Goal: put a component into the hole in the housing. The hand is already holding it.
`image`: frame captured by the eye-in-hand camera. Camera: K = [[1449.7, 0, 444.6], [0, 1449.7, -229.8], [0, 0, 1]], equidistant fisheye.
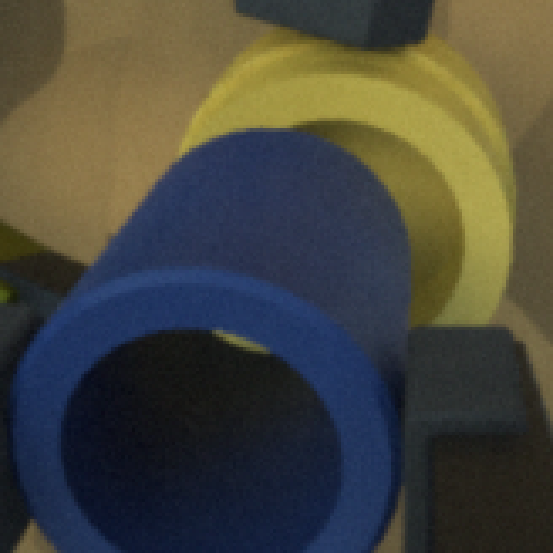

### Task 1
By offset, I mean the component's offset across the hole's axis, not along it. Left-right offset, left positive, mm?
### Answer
6.6 mm
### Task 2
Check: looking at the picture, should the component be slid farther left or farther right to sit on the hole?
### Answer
Farther right
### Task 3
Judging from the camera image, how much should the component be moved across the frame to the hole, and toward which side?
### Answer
6.6 mm toward the right
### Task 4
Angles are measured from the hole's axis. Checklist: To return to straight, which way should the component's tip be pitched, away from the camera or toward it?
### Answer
The tip should be pitched 2° toward the camera.
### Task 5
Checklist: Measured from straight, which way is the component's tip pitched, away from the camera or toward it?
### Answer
The tip is pitched 2° away from the camera.
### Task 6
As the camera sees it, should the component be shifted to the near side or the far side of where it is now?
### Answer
the far side
